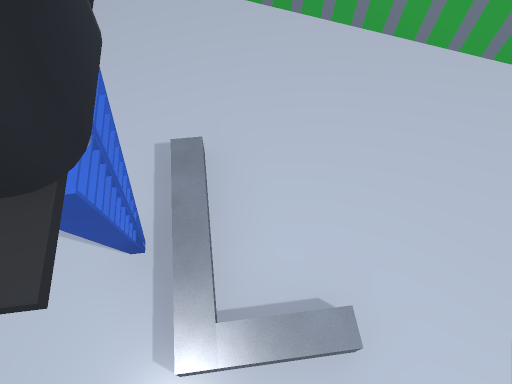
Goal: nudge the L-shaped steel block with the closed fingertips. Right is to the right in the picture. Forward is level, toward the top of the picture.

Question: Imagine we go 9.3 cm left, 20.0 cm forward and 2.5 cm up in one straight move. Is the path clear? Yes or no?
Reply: Yes
